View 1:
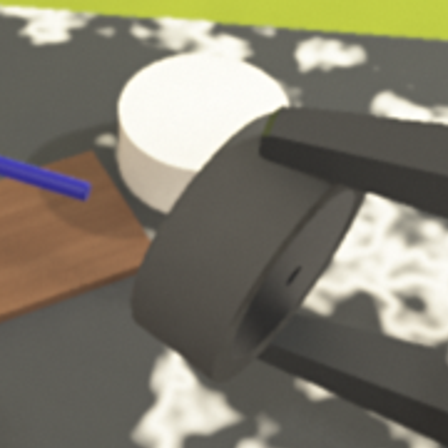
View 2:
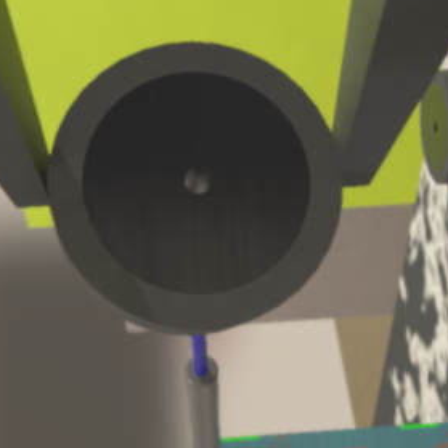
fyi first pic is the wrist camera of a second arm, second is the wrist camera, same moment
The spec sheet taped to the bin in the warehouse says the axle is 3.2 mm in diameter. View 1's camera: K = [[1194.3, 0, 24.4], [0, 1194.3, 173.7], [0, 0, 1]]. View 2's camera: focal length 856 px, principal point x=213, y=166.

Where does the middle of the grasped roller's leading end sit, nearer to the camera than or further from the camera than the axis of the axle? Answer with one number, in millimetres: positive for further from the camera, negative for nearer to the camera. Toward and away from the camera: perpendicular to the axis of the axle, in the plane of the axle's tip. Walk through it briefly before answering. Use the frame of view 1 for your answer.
View 1: leading end at x=209, y=217, axle at x=87, y=192
View 2: leading end at x=187, y=203, axle at x=193, y=269
Let g be the gap along the axis, d the offset away from view 1's camera, and s the offset downward in view 1
s ≈ -1.8 mm
In view 1 it looks 20.2 mm out along the axis: 0.96 g + 0.26 d = 20.2
In view 2 it looks -0.2 mm across the axis (right is positive): 0.76 d + 0.65 s = -0.2
Solving: g = 20.7 mm, d = 1.3 mm
=> 1.3

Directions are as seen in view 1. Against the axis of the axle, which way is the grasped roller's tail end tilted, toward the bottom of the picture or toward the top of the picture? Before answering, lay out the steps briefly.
Leading end at x=209, y=217
10 mm back along its center line: x=259, y=252
If it were straight, that would be at x=268, y=235
The difference has a component of 18.5 px toward the bottom of the picture
At about 6.23 px/mm, that's 18.5 / 6.23 = 3.0 mm
Its tail end leans asin(3.0 / 10) = 17° that way, so its leading end points toward the top of the picture
=> Down

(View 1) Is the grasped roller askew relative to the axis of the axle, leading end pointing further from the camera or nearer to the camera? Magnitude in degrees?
Further, 7 deg

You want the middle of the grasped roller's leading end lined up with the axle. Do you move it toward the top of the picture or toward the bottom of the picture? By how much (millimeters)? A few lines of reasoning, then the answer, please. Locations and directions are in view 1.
Leading end at x=209, y=217, axle at x=87, y=192
Gap along the axis ≈ 20.6 mm
Pushed straight on, it lands at x=92, y=182
Its miss has a component of 10.8 px toward the top of the picture
Scale that way ≈ 5.93 px/mm
Offset = 10.8 / 5.93 = 1.8 mm
=> Down, 1.8 mm
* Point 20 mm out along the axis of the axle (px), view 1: x=201, y=227
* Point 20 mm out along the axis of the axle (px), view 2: x=189, y=217
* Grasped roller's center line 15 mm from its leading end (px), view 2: x=196, y=182
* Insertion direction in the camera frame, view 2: [0.01, 0.52, 0.86]
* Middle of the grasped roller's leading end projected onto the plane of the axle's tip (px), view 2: x=191, y=258

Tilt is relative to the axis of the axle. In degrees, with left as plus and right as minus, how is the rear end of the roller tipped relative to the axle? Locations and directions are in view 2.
-6°

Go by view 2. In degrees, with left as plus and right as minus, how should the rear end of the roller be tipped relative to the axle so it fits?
+6°
